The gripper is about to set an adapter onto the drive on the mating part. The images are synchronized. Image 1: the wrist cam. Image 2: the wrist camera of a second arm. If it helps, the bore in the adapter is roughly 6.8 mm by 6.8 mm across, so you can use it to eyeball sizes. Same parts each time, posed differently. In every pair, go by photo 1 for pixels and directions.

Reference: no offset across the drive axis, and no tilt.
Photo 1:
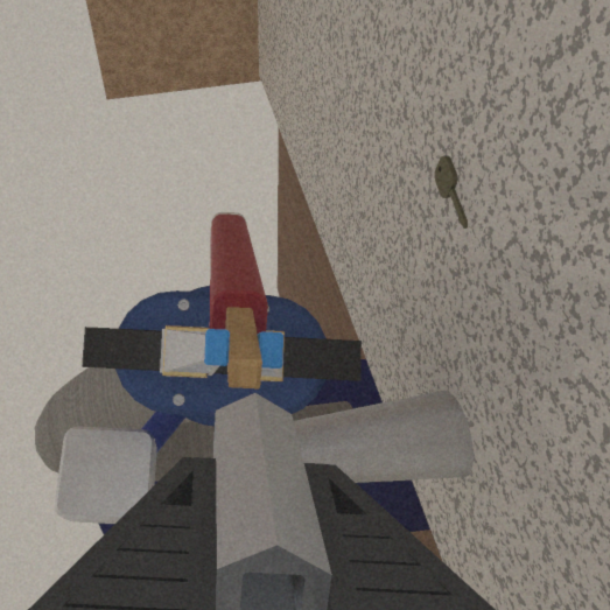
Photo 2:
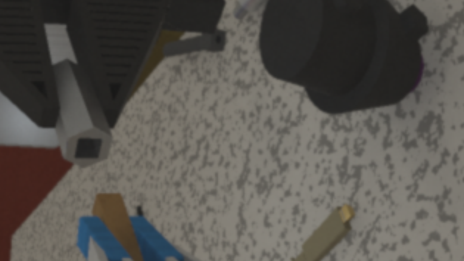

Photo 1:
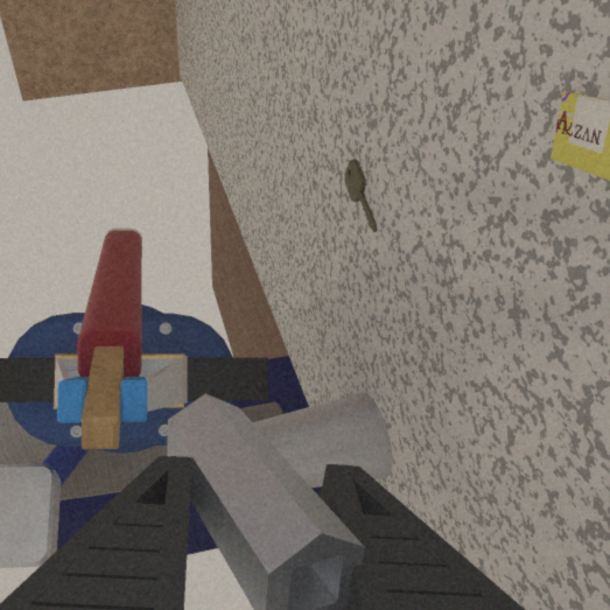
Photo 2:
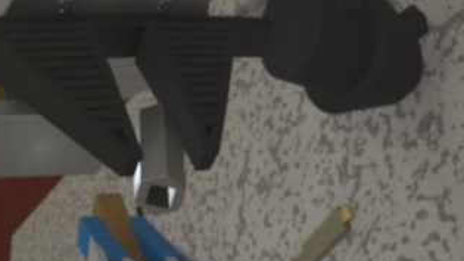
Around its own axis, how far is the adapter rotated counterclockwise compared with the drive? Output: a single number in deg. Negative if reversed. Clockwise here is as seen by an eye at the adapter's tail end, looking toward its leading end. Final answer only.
0

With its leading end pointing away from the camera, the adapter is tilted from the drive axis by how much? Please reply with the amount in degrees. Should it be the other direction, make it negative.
0

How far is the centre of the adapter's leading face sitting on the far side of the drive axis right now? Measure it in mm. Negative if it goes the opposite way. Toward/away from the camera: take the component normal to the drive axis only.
-3
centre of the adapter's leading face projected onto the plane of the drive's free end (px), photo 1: x=199, y=414
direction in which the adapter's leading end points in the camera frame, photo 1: [-0.37, -0.28, 0.88]
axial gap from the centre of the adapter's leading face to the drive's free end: 6 mm

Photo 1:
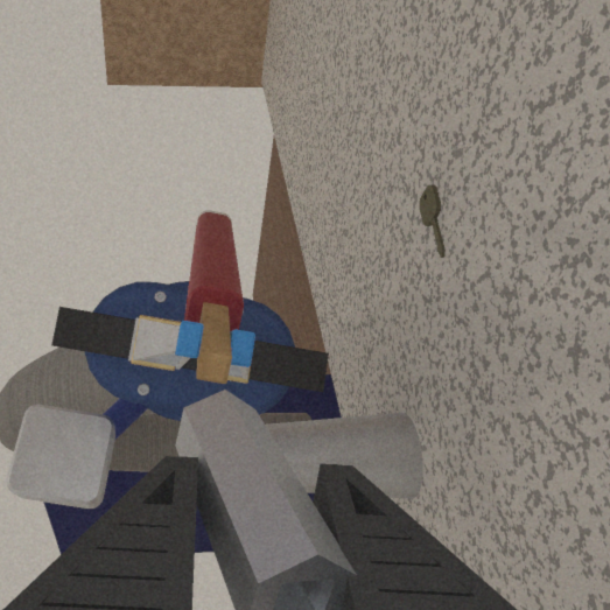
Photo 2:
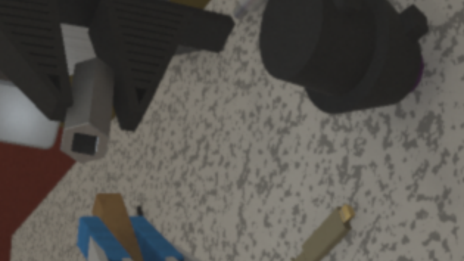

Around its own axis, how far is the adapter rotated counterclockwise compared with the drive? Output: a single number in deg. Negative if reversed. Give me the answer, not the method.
-1

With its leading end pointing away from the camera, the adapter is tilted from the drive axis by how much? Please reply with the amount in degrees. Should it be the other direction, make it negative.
-5

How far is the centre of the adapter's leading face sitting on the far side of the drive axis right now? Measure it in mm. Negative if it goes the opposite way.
-1
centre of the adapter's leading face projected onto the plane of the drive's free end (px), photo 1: x=214, y=364
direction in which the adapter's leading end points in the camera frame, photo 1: [-0.26, -0.37, 0.89]
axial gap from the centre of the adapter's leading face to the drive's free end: 23 mm

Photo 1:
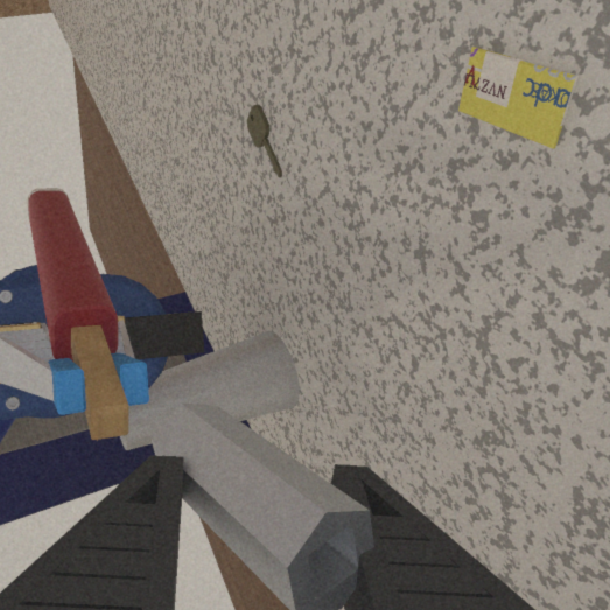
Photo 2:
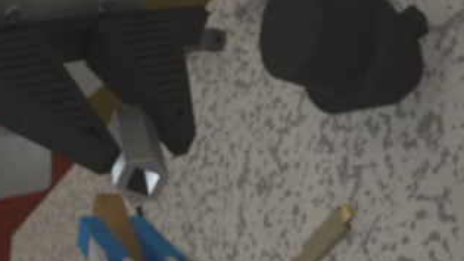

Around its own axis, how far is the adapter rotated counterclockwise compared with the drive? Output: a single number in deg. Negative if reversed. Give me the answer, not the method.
12

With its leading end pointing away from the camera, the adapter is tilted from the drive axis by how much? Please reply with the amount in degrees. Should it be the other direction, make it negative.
6

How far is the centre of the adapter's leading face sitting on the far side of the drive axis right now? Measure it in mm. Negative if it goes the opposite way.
3
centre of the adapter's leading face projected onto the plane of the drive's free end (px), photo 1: x=177, y=414
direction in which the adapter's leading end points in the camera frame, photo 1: [-0.51, -0.19, 0.84]
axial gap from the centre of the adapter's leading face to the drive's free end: 7 mm
